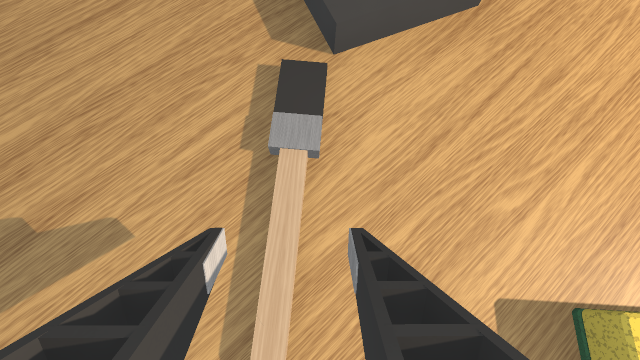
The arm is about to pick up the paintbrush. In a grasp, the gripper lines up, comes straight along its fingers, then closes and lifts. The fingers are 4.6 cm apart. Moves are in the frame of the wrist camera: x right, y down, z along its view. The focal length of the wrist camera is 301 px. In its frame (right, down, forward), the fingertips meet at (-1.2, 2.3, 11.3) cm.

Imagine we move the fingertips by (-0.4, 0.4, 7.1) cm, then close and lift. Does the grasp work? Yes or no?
Yes
